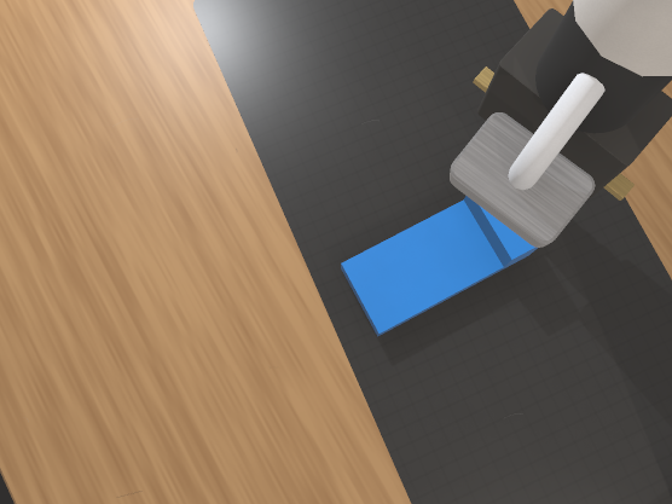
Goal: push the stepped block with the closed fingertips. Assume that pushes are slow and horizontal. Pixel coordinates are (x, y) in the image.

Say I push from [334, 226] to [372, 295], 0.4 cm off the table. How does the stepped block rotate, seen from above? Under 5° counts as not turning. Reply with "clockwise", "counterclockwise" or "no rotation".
counterclockwise
